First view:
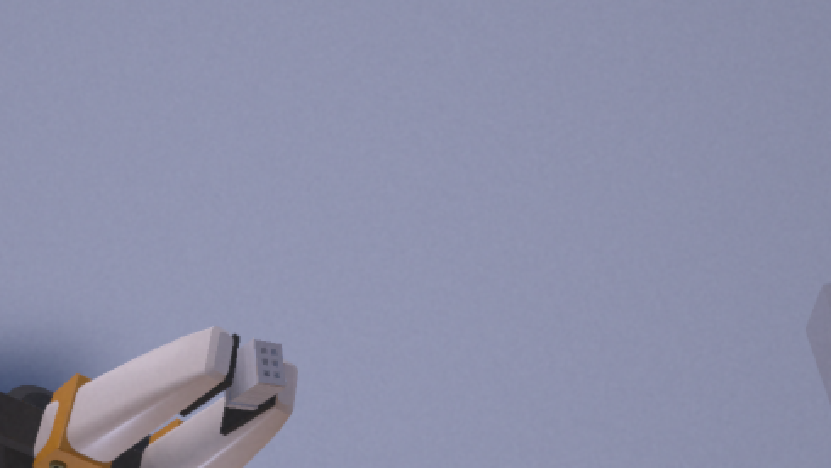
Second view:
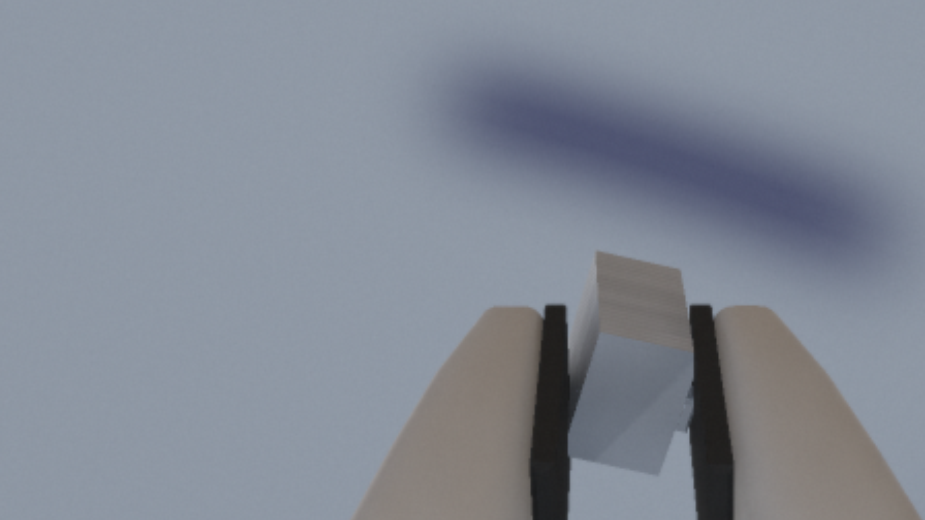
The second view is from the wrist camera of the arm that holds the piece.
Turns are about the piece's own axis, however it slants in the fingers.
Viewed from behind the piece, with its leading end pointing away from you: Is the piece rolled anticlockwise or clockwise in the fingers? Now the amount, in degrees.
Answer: 16.3 deg clockwise
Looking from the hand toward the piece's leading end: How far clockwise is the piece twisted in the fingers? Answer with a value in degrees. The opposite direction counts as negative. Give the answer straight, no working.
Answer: 16.3
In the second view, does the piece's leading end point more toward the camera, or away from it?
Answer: Away
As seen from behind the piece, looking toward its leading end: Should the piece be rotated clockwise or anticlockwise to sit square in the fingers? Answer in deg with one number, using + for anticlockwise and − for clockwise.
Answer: 16.3
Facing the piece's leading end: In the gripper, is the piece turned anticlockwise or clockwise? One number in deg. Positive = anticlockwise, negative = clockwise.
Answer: 16.3
